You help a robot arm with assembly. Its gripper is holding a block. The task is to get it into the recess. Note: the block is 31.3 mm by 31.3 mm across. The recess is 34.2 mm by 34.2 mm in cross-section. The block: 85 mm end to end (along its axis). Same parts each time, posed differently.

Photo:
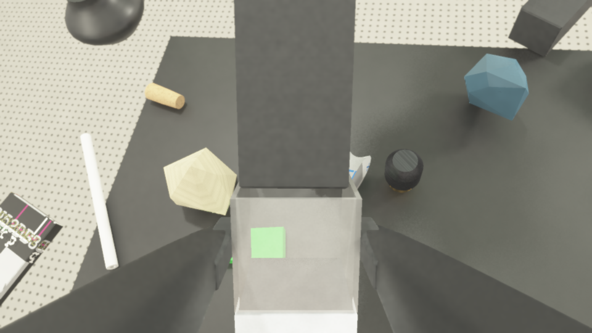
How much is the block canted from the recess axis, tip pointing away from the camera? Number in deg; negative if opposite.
0

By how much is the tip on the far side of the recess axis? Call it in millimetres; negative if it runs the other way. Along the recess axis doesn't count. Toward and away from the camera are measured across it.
+0.1

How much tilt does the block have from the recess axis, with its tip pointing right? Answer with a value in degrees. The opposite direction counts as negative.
0

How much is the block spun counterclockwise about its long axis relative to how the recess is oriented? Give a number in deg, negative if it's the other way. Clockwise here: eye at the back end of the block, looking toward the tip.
0
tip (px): (294, 175)
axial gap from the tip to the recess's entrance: 1.9 mm

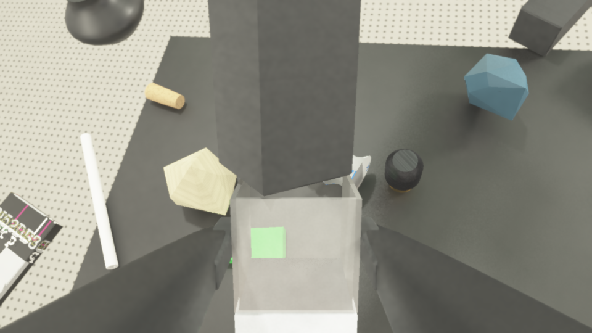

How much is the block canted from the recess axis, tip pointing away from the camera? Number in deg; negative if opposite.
+7

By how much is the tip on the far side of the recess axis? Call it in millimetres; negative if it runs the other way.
+0.4

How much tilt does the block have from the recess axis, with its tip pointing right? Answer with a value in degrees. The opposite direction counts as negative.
0

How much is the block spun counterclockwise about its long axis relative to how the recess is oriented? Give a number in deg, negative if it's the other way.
+32
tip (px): (283, 170)
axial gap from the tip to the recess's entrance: 3.6 mm

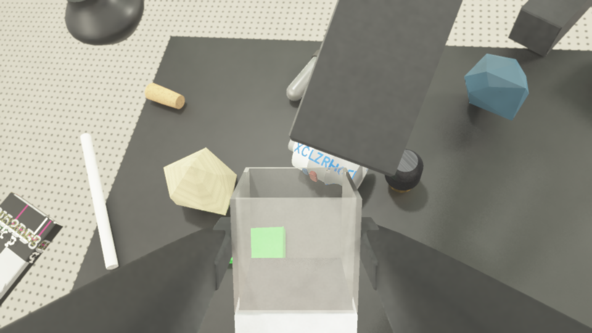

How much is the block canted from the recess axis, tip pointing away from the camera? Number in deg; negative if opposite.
-10

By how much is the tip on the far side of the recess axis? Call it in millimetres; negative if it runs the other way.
-0.7

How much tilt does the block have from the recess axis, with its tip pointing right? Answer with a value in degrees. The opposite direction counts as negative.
-20

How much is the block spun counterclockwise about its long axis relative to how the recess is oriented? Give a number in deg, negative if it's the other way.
0
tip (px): (334, 154)
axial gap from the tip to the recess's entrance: 9.0 mm

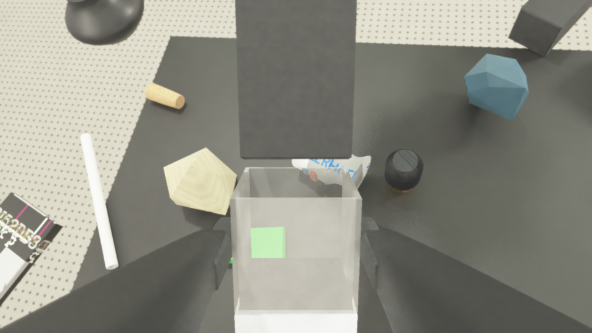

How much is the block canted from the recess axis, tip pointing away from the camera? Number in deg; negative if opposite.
0

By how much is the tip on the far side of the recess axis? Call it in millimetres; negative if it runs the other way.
0.0

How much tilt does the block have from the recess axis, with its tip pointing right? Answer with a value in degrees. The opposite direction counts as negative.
0

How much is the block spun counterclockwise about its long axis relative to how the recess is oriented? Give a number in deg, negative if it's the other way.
0
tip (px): (296, 149)
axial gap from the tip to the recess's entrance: 10.5 mm

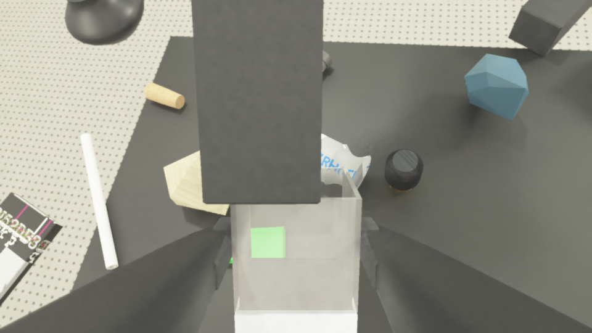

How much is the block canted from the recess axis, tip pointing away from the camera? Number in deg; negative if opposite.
0

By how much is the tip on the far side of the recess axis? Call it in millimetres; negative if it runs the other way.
-8.3

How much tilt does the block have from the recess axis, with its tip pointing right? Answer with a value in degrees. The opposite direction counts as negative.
0

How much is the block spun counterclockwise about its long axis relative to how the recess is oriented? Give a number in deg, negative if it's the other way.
+1
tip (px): (265, 188)
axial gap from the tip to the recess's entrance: 0.2 mm

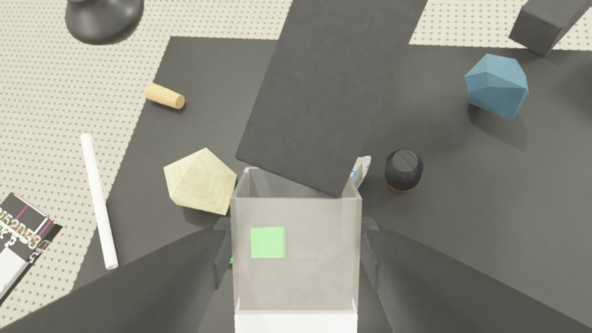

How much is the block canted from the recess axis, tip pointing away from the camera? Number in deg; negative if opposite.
+1

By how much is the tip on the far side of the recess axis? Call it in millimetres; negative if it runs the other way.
-3.0

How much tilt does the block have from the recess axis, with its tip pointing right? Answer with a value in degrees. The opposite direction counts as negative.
-22

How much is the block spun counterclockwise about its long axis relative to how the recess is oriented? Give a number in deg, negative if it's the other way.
-1
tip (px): (288, 166)
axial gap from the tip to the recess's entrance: 5.6 mm

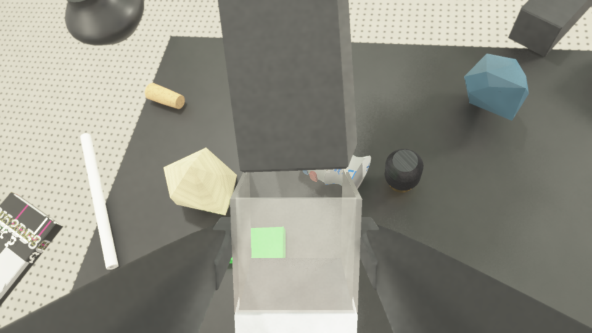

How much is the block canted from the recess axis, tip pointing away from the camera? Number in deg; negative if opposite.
0

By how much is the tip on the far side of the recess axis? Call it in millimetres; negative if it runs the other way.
-1.1

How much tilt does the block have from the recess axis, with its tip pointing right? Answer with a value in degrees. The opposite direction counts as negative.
+5

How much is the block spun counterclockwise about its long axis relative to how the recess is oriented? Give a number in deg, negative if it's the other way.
-13
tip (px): (303, 158)
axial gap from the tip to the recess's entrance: 7.7 mm

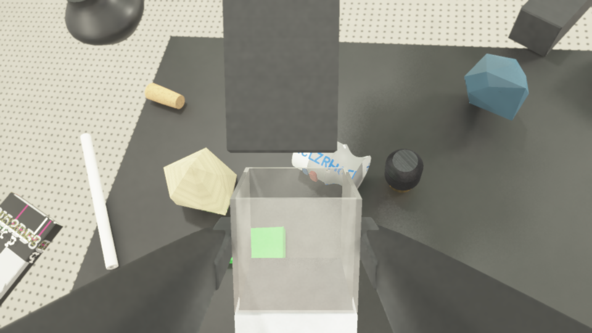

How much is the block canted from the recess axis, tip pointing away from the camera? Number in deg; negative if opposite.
-4

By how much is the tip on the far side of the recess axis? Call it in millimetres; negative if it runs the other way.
+1.8

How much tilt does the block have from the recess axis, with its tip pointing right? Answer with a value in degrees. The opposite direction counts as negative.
0

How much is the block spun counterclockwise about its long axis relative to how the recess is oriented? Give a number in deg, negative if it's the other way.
0
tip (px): (283, 146)
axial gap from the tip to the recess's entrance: 11.1 mm
